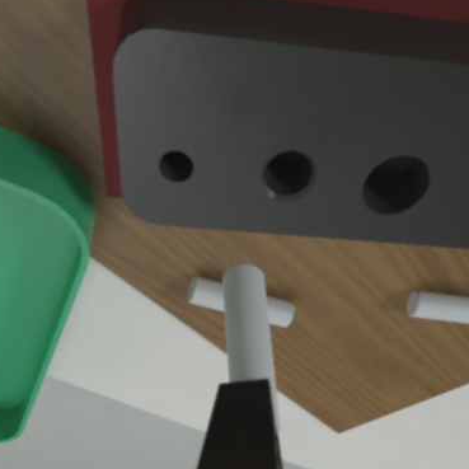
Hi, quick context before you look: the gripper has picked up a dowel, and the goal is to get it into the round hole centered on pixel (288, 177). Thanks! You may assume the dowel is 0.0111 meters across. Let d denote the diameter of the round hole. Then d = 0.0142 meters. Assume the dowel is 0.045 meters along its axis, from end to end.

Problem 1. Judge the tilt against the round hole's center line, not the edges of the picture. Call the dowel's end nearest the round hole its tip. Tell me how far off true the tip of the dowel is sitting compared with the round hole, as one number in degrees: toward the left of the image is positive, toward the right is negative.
2°
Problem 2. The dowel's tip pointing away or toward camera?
toward
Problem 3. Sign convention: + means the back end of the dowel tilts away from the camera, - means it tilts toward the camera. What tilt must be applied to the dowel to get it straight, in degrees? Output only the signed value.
-4
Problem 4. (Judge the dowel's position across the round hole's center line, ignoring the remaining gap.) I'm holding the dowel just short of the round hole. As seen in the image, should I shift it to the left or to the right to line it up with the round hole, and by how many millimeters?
To the right, 14.7 mm
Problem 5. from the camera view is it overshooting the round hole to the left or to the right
to the left
